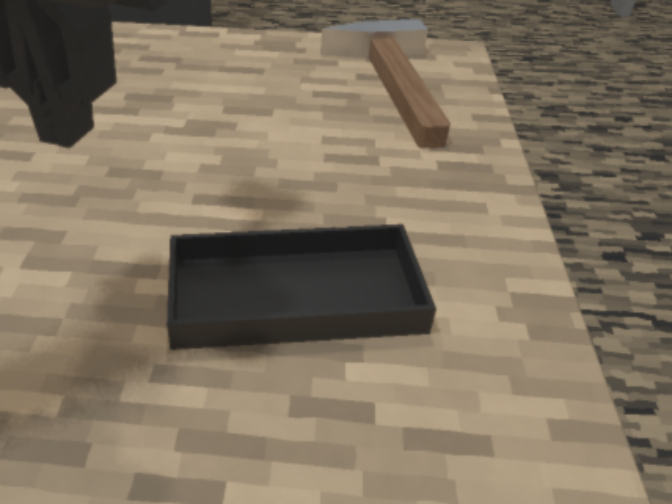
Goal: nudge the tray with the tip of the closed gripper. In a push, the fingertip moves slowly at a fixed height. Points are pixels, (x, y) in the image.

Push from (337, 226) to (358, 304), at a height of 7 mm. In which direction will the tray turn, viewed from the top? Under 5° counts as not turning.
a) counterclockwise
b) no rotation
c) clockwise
c
